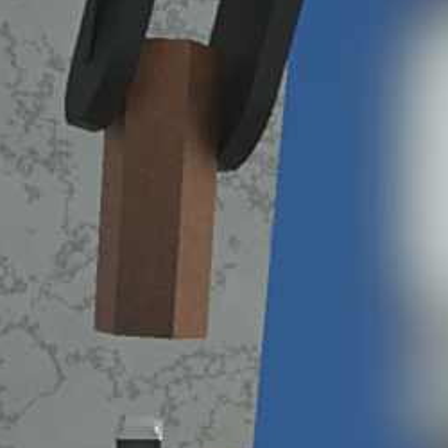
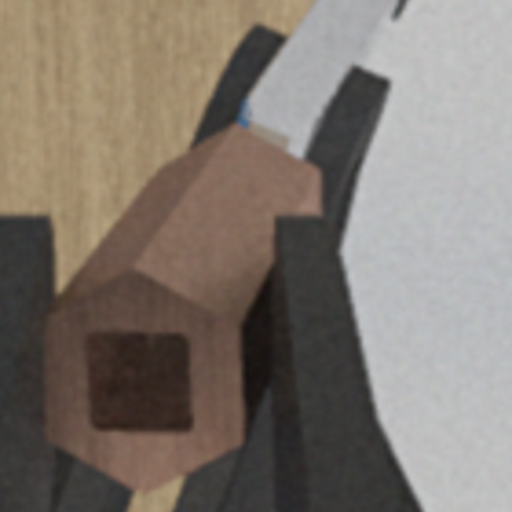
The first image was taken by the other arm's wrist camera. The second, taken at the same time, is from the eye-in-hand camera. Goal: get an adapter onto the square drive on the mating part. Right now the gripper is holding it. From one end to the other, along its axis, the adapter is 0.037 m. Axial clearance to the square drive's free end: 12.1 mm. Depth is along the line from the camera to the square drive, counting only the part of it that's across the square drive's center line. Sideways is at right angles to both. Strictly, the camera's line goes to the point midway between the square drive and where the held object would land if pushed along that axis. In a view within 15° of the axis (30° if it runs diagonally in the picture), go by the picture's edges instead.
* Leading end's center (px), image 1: (149,335)
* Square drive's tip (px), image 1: (138,421)
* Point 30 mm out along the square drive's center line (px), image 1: (137,202)
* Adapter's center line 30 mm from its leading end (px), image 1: (162,107)
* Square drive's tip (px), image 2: (264,147)
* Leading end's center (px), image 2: (240,213)
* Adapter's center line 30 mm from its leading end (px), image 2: (163,342)
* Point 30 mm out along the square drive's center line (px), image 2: (145,329)
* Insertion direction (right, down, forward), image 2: [0.31, -0.37, 0.88]
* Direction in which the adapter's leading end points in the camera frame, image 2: [0.18, -0.17, 0.97]
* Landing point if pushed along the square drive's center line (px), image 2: (283,147)
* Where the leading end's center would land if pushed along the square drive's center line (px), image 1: (149,419)

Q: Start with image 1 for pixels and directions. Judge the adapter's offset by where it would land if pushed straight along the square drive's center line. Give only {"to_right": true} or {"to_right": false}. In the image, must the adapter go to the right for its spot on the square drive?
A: {"to_right": false}

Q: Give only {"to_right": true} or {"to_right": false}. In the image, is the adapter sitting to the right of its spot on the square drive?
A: {"to_right": true}

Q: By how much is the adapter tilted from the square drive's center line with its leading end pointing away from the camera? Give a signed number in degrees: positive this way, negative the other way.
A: -14

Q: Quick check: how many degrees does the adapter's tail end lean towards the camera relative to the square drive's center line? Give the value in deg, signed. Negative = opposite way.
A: -14

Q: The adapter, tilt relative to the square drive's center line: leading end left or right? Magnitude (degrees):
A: Left, 3°

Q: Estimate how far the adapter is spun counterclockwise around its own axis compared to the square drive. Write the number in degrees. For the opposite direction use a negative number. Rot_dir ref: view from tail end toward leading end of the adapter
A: 23

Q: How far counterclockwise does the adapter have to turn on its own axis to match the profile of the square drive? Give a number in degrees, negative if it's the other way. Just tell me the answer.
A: -23
